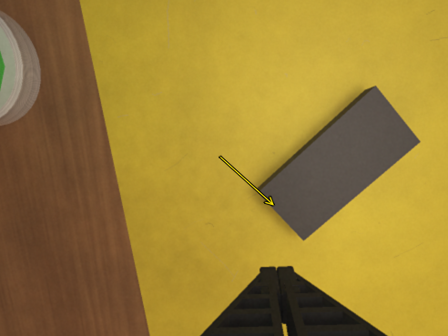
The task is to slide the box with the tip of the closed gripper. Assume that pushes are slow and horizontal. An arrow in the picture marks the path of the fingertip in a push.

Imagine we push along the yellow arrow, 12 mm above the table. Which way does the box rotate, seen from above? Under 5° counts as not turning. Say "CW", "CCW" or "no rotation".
CCW
